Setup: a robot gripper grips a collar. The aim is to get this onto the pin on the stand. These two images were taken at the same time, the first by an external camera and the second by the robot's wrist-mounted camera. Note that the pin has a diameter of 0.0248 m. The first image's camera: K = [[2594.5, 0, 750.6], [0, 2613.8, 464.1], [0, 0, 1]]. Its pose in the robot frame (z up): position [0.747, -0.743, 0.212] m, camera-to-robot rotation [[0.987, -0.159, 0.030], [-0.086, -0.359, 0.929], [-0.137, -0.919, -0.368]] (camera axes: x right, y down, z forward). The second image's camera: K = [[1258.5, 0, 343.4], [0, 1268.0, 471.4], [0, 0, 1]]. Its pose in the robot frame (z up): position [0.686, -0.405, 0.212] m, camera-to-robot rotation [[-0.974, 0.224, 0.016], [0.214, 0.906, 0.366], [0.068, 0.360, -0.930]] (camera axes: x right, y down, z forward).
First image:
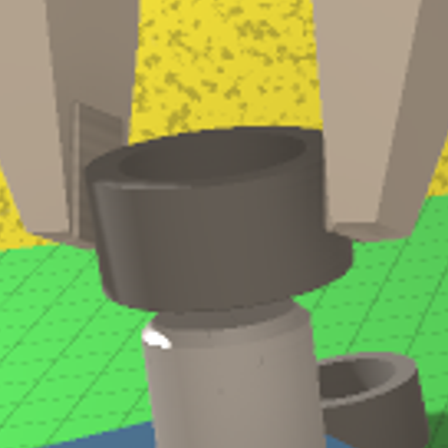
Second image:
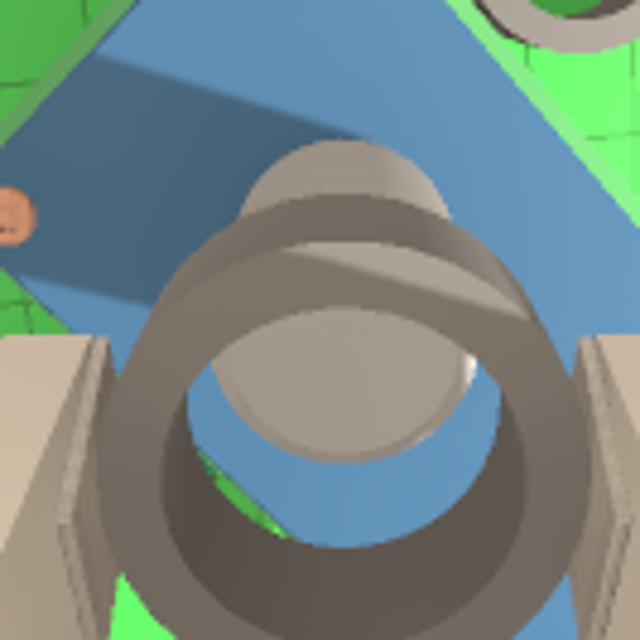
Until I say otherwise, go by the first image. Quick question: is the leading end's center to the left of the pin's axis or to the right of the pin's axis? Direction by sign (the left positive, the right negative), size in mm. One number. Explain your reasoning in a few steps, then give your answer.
Leading end at (229, 275), pin at (224, 311)
Gap along the axis ≈ 4.4 mm
Pushed straight on, it lands at (233, 304)
Its miss has a component of 9.7 px to the right
Scale that way ≈ 6.88 px/mm
Offset = 9.7 / 6.88 = 1.4 mm
So: -1.4

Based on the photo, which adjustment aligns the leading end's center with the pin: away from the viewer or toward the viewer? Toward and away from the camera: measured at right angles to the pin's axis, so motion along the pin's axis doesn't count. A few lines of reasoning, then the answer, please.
The first image: leading end at (229, 275), pin at (224, 311)
The second image: leading end at (343, 405), pin at (344, 346)
Let g be the gap along the axis, d the offset away from the first image's camera, and s the offset to the right in the first image
s ≈ 1.4 mm
In the first image it looks 5.2 mm out along the axis: 0.97 g + 0.25 d = 5.2
In the second image it looks 5.1 mm out along the axis: 0.33 g + 0.89 d + 0.33 s = 5.1
Solving: g = 4.4 mm, d = 3.6 mm
So: toward

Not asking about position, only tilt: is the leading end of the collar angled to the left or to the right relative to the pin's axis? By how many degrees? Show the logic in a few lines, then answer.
Leading end at (229, 275)
10 mm back along its center line: (220, 209)
If it were straight, that would be at (221, 208)
The difference has a component of 1.0 px to the left
At about 6.94 px/mm, that's 1.0 / 6.94 = 0.1 mm
Its tail end leans asin(0.1 / 10) = 1° that way, so its leading end points to the right
So: right, 1 degree

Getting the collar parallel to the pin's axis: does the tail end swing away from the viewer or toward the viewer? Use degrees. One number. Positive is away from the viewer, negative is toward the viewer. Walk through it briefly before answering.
If it were straight, the collar would be seen about 77° from end-on
It's seen about 75° from end-on
Its tail end leans 77 - 75 = 2° toward the viewer, so its leading end points away from the viewer
So: 2

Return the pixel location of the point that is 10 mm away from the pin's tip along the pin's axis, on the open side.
(215, 244)

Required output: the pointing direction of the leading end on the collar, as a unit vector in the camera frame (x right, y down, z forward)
[0.07, 0.93, 0.35]

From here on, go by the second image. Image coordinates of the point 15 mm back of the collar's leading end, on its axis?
(344, 472)

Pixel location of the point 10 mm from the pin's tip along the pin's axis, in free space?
(344, 387)

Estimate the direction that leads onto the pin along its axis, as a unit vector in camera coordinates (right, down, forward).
[0.00, -0.42, 0.91]

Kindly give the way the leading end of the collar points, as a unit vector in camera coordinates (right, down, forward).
[0.00, -0.39, 0.92]

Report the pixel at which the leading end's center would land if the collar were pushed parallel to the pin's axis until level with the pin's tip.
(343, 387)
